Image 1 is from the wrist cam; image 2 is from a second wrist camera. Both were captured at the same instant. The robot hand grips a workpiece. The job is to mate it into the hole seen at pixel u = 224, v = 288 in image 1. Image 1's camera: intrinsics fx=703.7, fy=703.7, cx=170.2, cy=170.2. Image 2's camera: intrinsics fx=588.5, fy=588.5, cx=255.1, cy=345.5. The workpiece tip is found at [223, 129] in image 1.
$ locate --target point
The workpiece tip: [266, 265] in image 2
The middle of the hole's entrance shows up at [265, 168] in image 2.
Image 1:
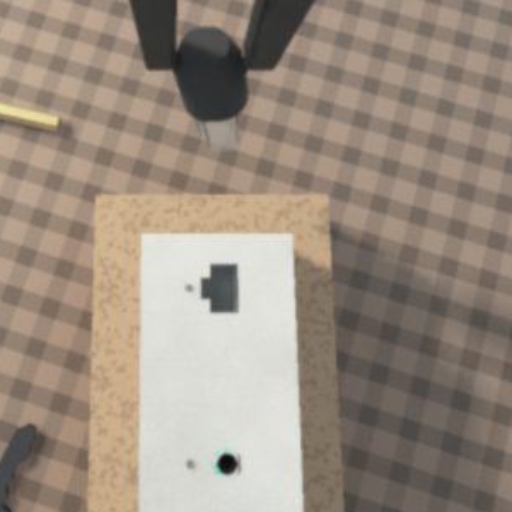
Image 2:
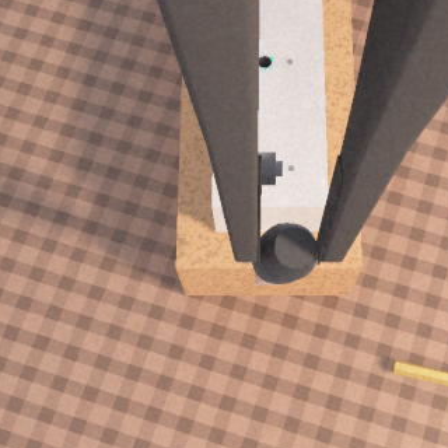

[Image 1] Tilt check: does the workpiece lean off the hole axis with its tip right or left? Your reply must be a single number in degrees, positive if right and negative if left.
10
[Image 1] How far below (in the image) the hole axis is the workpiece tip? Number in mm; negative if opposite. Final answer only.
-37
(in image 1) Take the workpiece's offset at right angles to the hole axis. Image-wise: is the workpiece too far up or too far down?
Too far up
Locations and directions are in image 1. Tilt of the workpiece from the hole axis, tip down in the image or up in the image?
down
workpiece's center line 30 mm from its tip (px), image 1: [206, 55]
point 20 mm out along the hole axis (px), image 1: [231, 282]
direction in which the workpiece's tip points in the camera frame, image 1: [0.18, 0.45, 0.88]
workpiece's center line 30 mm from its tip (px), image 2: [291, 249]
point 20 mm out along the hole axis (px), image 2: [266, 132]
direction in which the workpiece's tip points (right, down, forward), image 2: [-0.18, -0.01, 0.98]
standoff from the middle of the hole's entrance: 10 mm
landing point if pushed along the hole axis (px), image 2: [266, 276]
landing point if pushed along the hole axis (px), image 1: [220, 141]
